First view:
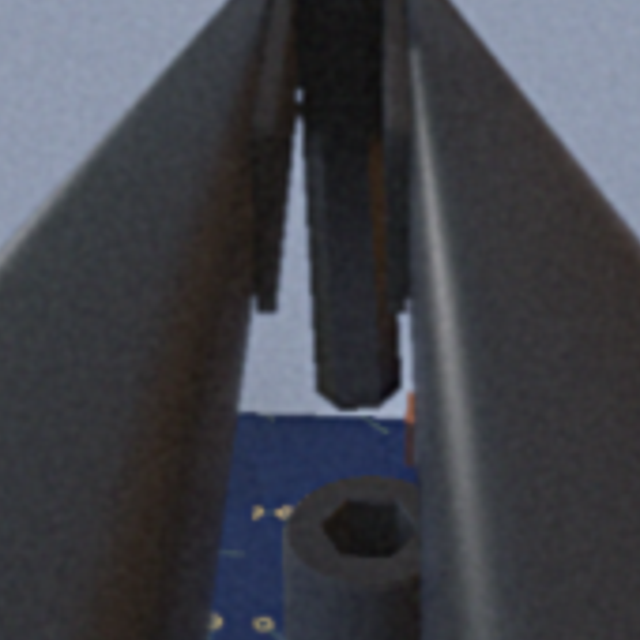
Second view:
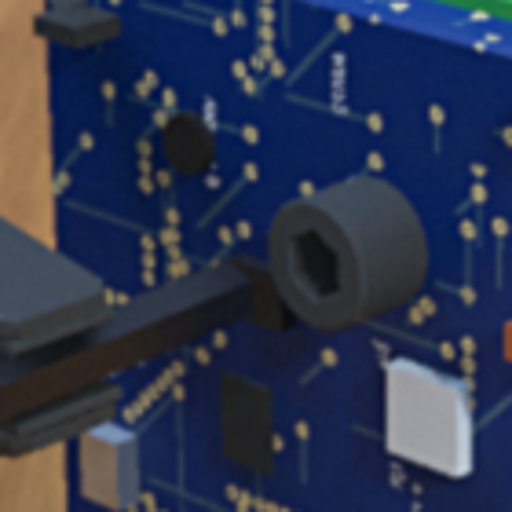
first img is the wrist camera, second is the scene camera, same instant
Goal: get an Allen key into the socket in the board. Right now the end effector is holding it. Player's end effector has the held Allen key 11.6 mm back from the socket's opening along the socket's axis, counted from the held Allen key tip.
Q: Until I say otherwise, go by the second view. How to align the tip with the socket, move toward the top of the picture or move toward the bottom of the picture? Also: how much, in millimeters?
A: 0.6 mm down
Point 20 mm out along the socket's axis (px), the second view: (168, 321)

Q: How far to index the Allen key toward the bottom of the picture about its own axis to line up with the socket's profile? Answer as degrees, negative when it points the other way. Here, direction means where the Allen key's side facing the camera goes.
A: 4
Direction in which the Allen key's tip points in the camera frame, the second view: [0.69, -0.24, 0.69]
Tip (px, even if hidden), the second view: (231, 291)
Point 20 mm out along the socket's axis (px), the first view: (367, 297)
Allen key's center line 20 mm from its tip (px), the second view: (99, 346)
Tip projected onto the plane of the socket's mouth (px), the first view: (361, 525)
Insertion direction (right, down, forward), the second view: [0.77, -0.26, 0.58]
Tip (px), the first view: (359, 395)
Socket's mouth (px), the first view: (369, 527)
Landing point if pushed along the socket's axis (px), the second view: (314, 259)
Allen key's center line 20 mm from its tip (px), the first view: (346, 144)

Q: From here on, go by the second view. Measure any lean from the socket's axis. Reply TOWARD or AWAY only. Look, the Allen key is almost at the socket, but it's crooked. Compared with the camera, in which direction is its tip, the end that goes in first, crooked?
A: AWAY

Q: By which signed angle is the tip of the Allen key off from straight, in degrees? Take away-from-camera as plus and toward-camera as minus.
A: +8°
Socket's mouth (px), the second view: (313, 266)
